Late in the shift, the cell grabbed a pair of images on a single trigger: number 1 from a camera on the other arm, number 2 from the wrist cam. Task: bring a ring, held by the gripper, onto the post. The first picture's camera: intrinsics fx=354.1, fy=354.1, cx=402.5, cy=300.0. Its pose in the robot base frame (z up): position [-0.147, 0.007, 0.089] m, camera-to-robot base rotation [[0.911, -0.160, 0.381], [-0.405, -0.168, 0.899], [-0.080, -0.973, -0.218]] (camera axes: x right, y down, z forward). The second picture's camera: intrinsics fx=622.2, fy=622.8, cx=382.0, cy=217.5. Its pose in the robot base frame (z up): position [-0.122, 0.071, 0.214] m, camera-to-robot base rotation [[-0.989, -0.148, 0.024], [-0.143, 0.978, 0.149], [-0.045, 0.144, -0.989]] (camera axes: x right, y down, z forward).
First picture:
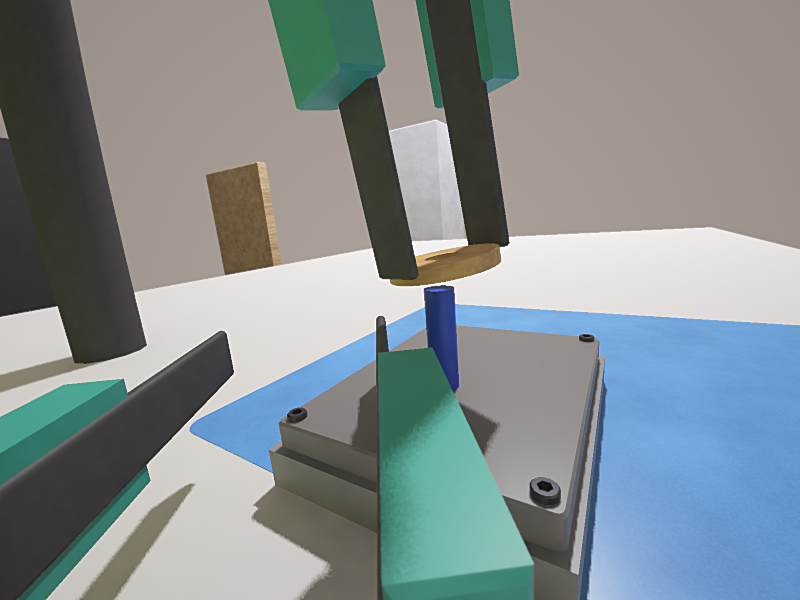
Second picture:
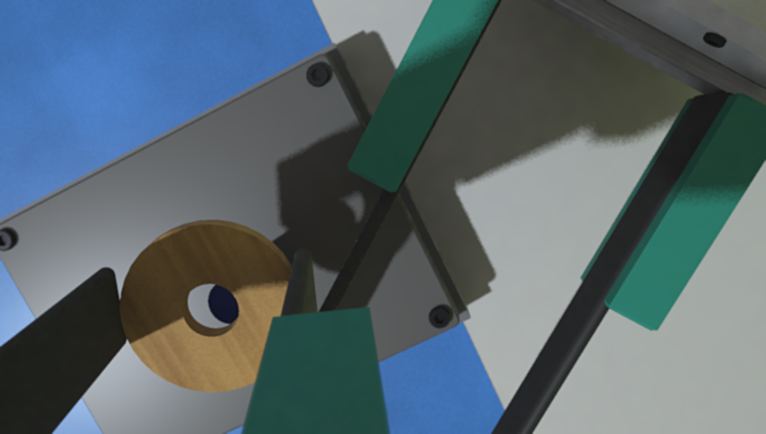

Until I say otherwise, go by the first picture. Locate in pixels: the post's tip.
(438, 288)
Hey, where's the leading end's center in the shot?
(444, 270)
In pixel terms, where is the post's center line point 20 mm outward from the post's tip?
(435, 233)
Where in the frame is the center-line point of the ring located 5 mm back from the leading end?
(441, 257)
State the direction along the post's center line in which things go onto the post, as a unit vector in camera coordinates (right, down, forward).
[0.08, 0.97, 0.22]
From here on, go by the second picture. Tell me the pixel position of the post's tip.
(230, 302)
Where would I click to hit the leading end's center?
(215, 302)
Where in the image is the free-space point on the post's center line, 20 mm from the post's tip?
(204, 327)
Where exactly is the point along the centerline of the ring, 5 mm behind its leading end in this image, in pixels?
(211, 310)
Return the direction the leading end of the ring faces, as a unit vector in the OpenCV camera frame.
[-0.08, -0.20, 0.98]
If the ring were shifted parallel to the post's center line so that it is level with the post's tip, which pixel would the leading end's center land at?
(223, 295)
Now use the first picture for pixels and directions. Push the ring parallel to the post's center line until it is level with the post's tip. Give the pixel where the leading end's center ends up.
(445, 287)
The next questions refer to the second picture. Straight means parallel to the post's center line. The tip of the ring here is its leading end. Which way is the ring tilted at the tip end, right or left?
Left
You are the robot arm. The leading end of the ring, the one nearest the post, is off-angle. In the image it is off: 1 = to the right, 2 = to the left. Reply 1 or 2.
2
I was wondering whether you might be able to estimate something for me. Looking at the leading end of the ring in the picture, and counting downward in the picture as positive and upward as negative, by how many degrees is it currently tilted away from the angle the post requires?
-4°
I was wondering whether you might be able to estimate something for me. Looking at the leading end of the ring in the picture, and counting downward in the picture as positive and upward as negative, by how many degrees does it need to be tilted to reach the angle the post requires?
+4°
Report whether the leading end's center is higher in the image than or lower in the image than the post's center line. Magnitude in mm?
Higher, 2 mm
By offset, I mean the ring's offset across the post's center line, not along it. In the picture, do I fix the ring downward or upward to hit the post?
Fix it downward in the picture.
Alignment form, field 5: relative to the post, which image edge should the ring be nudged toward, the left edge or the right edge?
Right edge
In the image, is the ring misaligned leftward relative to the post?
Yes
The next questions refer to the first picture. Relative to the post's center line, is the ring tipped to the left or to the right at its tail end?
Left
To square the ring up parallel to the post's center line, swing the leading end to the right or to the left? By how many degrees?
Left, 8°
